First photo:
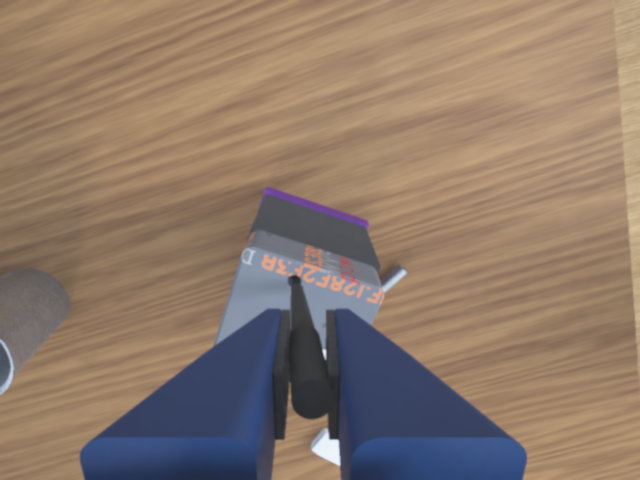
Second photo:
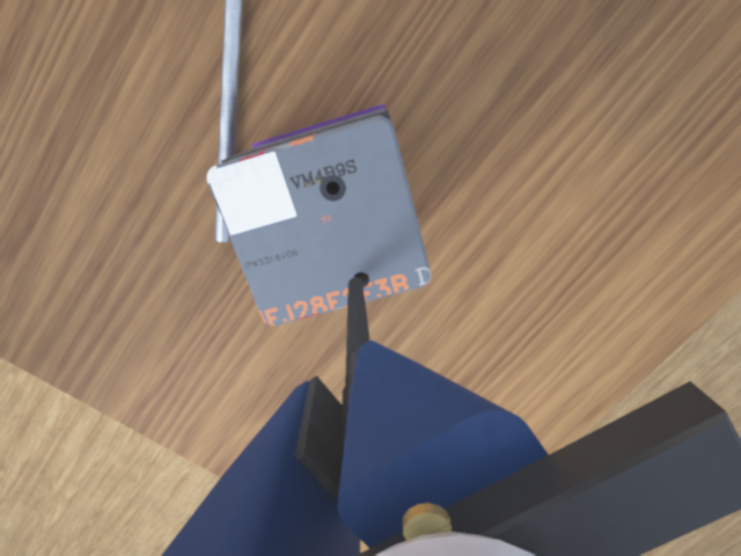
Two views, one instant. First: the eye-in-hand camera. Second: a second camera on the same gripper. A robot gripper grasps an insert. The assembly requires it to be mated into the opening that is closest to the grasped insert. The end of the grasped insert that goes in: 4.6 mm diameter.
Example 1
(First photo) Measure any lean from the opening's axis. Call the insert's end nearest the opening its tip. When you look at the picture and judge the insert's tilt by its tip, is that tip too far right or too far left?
The tip is too far left.
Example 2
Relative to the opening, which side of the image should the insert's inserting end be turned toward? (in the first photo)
Right
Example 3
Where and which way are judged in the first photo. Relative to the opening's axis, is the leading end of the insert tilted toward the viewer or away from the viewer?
Away
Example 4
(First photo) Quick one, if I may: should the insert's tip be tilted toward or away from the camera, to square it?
Toward
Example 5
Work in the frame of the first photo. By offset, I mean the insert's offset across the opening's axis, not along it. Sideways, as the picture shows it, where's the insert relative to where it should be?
Too far right
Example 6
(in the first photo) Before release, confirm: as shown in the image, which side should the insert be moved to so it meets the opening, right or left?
Left
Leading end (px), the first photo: (297, 289)
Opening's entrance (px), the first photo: (294, 281)
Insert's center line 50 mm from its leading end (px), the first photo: (305, 350)
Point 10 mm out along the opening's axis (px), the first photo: (292, 294)
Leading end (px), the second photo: (355, 283)
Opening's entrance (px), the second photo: (361, 280)
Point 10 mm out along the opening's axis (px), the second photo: (361, 292)
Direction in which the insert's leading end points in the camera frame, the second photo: [-0.04, -0.52, 0.86]
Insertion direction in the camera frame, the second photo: [0.00, -0.33, 0.94]
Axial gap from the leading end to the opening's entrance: 4 mm
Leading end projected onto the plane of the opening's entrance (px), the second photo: (355, 279)
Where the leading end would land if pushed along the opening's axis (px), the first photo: (297, 284)
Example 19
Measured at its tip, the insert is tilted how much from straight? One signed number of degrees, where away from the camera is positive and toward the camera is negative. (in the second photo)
-11°
